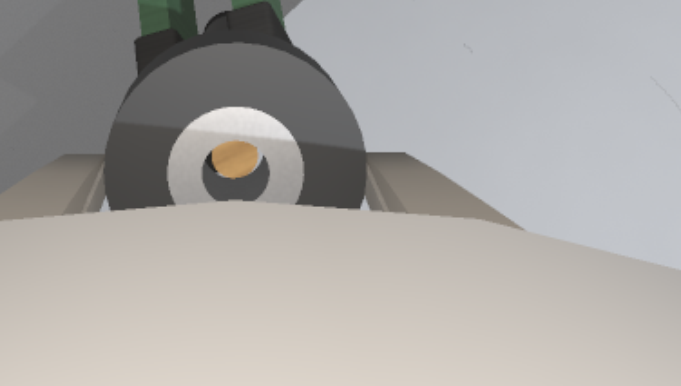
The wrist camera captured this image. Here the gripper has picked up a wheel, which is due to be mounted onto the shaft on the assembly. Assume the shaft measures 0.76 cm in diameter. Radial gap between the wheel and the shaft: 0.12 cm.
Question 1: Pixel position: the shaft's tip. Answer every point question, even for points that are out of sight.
[234, 156]

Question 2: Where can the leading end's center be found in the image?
[233, 148]

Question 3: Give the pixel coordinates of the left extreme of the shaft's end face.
[211, 157]

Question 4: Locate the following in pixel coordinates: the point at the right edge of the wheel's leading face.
[352, 143]

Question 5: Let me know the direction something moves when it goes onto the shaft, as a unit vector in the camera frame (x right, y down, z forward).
[-0.01, -0.24, 0.97]

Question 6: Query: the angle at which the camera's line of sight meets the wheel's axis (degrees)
14°

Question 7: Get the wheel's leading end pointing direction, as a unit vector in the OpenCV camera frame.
[-0.02, -0.22, 0.98]

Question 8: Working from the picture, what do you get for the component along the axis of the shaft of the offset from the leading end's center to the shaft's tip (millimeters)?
1 mm

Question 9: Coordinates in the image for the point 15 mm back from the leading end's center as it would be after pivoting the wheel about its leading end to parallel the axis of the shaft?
[234, 174]

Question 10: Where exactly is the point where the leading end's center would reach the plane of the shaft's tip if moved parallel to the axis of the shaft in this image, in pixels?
[233, 146]

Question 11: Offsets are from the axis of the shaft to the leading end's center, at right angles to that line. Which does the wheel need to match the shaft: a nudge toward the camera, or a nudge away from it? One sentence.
It needs a nudge away from the camera.

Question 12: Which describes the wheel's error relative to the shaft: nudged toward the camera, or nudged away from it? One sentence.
It's nudged toward the camera.

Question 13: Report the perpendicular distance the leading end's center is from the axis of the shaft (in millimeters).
2 mm
